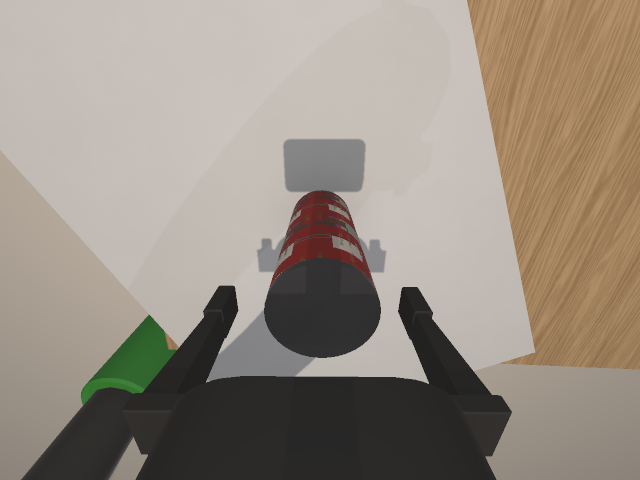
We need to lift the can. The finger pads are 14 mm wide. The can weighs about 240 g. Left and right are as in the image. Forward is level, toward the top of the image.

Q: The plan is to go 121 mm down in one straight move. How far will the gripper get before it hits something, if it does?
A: About 42 mm
